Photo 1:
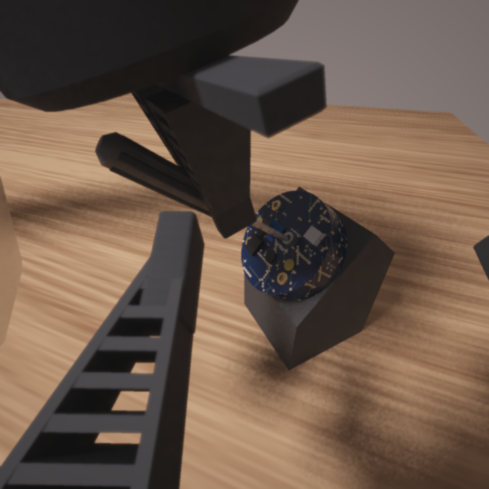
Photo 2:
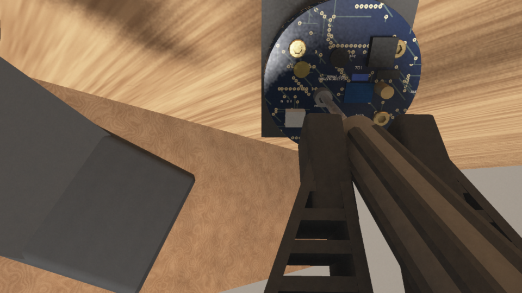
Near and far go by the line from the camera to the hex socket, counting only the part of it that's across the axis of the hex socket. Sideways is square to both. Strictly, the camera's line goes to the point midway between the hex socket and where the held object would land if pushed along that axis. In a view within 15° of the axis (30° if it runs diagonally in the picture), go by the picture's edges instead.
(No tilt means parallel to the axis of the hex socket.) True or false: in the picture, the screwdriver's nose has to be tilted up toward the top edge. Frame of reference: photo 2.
True
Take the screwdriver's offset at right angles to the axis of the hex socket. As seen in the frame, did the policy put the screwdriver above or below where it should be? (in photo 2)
Above
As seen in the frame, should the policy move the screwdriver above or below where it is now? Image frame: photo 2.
Below
